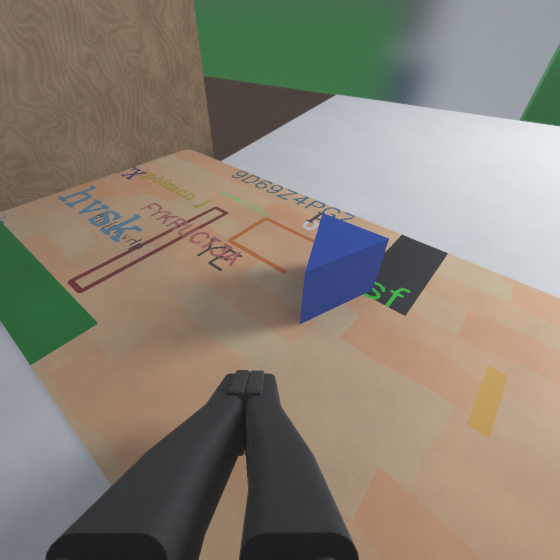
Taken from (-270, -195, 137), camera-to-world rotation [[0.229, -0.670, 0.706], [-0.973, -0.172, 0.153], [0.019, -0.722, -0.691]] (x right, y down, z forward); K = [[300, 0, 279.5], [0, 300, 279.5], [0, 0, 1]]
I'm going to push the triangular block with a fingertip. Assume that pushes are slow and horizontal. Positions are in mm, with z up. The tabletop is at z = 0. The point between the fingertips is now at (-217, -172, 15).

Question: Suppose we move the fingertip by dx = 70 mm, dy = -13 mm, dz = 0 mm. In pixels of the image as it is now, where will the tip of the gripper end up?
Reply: (308, 286)

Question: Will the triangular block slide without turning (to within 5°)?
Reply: No.
